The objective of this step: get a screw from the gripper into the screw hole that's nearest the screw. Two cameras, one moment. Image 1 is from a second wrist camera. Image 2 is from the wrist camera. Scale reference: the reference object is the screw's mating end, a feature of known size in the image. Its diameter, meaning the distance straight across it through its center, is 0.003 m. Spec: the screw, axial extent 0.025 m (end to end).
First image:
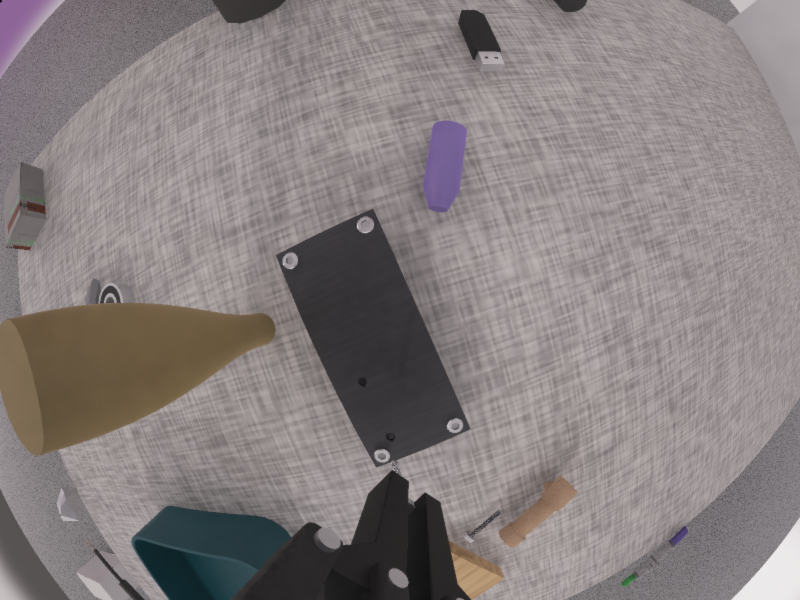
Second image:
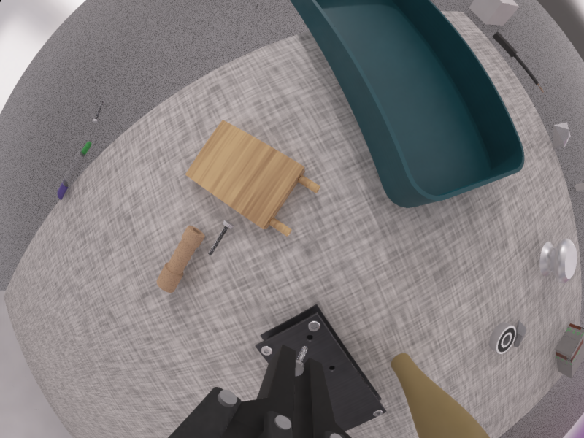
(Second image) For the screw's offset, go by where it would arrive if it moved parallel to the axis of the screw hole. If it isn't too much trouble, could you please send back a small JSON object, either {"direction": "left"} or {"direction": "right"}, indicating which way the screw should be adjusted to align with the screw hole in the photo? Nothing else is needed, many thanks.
{"direction": "right"}
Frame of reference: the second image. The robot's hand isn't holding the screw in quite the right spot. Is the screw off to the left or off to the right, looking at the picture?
It's off to the left.
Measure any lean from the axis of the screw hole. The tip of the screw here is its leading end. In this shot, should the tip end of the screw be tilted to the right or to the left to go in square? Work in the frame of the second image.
It should be tilted to the left.
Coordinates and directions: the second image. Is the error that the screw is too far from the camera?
No
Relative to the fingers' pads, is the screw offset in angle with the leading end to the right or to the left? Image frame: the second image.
right
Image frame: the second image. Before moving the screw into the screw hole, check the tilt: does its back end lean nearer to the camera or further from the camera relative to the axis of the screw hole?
nearer
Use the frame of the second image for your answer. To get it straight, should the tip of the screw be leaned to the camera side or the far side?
Lean it 7° to the camera side.
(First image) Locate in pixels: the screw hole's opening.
(390, 437)
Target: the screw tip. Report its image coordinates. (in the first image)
(395, 462)
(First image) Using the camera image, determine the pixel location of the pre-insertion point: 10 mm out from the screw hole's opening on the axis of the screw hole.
(389, 448)
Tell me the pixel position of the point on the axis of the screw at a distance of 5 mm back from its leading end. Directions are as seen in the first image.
(396, 470)
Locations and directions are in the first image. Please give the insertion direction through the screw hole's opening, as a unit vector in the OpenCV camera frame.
[-0.02, -0.04, 1.00]
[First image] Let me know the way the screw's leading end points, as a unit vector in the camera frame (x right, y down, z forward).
[-0.13, -0.18, 0.97]
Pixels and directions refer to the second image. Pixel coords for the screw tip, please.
(304, 348)
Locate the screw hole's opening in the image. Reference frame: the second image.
(309, 338)
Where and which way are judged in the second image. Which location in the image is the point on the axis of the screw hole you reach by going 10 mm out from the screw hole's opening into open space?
(309, 345)
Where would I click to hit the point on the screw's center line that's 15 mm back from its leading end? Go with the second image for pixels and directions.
(299, 359)
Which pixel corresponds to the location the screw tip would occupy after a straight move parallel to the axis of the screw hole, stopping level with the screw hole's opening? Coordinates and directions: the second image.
(305, 334)
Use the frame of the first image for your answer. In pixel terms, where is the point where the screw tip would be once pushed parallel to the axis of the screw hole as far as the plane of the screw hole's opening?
(395, 443)
